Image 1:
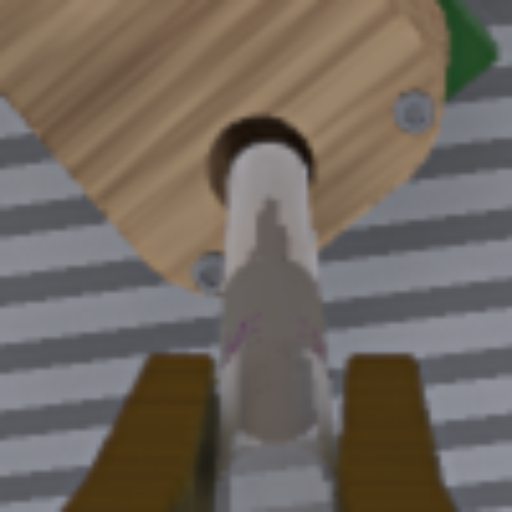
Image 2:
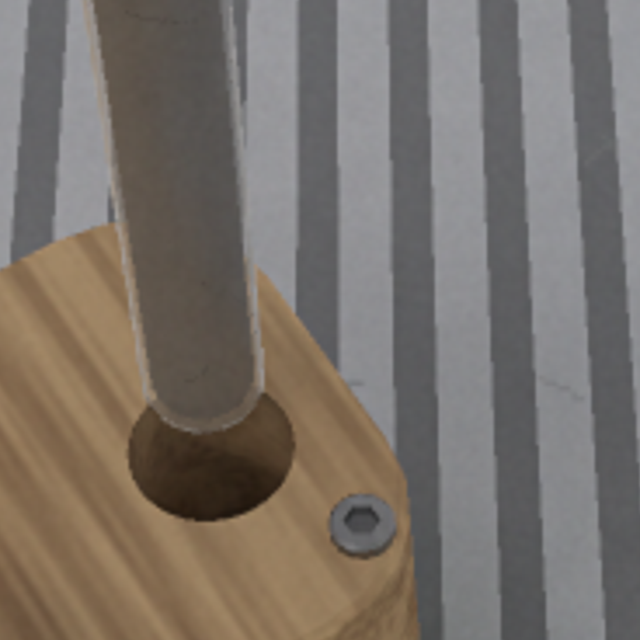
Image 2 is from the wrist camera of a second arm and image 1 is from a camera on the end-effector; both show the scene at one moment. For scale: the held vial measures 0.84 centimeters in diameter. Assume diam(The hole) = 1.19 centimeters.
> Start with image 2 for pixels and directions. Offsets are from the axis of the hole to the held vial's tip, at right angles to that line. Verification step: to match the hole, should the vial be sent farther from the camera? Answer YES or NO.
NO

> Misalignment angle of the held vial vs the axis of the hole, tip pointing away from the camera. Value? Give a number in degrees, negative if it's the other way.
-5

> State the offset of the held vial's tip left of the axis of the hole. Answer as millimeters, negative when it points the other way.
-0.4

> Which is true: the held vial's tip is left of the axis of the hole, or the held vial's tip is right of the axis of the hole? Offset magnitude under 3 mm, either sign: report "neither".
neither
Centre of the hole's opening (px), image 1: [260, 168]
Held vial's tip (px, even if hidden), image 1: [268, 179]
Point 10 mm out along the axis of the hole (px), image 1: [251, 189]
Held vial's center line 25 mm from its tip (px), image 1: [270, 244]
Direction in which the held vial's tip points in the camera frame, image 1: [-0.09, -0.32, 0.94]
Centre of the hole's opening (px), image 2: [211, 448]
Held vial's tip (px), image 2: [204, 389]
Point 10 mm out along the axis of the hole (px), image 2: [194, 371]
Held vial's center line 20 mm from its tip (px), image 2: [179, 186]
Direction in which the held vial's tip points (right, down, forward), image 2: [-0.04, 0.54, 0.84]
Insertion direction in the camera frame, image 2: [0.00, 0.45, 0.89]
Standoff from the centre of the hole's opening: 5.6 mm
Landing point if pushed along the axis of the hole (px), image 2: [213, 432]
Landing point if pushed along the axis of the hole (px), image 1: [273, 168]
